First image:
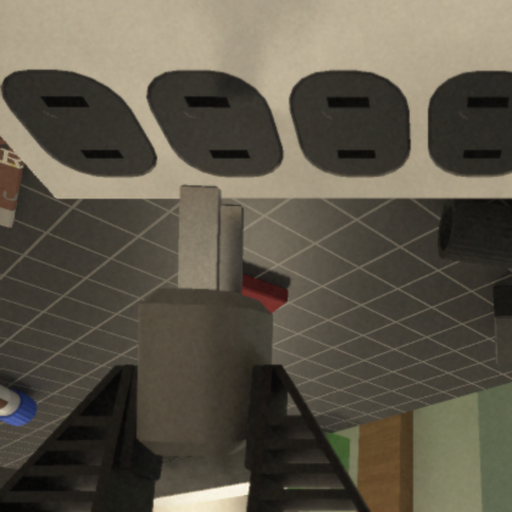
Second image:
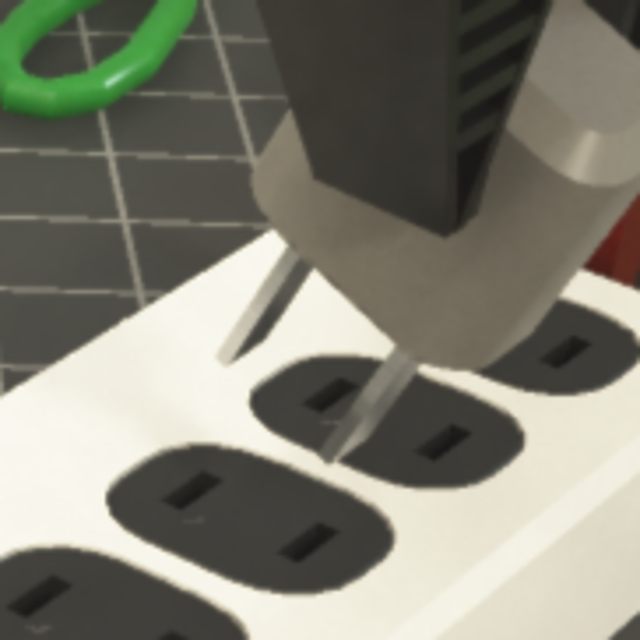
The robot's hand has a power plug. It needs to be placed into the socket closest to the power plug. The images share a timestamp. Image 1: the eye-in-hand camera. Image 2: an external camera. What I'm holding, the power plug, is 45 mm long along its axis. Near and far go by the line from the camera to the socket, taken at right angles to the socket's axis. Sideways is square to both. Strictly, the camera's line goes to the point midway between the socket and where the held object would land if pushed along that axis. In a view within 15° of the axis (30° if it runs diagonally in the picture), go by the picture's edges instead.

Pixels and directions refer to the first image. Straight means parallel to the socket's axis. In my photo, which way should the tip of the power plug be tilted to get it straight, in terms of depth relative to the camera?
Away from the camera

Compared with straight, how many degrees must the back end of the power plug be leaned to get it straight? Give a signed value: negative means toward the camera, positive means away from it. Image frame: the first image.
-23°

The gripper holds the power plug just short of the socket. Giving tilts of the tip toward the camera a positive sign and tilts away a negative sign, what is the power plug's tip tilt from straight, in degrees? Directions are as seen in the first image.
+23°

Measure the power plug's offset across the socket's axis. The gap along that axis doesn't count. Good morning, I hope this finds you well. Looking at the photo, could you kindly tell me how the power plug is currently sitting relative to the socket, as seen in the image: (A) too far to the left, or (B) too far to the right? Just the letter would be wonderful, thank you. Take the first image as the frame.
B

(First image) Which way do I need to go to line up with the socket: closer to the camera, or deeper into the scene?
Closer to the camera.

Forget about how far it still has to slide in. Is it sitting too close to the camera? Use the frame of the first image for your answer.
No

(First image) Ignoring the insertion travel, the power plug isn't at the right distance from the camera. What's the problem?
It's too far from the camera.

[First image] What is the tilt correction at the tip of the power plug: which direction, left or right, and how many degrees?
Right, 7°

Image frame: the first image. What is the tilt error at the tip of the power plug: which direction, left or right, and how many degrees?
Left, 7°
